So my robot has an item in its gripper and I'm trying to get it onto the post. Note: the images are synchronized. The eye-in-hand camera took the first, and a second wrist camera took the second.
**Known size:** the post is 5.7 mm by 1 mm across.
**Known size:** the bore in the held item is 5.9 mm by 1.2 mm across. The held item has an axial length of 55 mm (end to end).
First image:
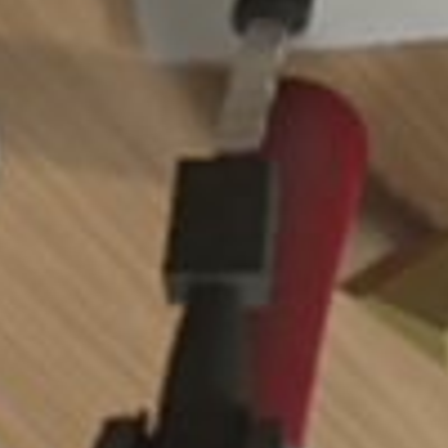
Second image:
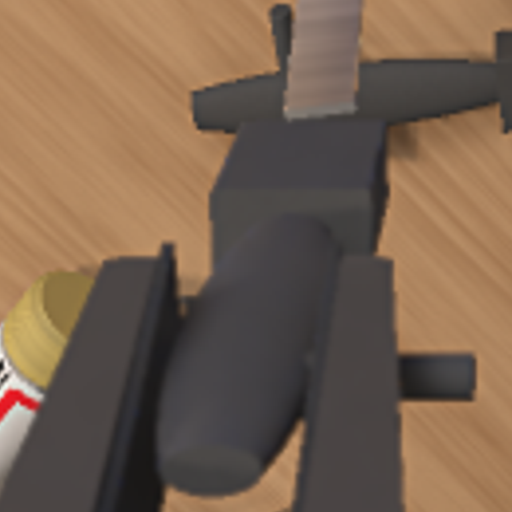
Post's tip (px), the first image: (235, 146)
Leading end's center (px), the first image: (227, 172)
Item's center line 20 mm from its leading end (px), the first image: (212, 317)
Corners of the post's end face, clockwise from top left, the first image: (211, 144), (257, 140), (258, 147), (212, 151)
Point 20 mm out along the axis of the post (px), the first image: (210, 238)
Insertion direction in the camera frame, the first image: [0.04, -0.47, 0.88]
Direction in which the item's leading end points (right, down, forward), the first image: [0.01, -0.75, 0.66]
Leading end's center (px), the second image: (315, 161)
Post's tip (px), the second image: (320, 110)
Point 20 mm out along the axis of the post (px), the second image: (304, 278)
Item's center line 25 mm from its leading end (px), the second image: (276, 277)
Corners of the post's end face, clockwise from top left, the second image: (283, 109), (354, 101), (356, 111), (285, 119)
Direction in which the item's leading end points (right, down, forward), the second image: [-0.01, -0.14, 0.99]
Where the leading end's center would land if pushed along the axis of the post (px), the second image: (319, 111)
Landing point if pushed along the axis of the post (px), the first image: (235, 145)
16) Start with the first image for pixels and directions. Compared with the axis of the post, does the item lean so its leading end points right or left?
Left
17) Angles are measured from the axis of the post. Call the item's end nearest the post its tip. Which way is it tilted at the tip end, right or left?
left
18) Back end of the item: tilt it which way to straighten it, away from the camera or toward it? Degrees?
Toward the camera, 19°
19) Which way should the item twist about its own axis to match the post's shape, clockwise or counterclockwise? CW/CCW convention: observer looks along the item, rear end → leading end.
Counterclockwise
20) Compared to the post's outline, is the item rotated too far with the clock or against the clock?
with
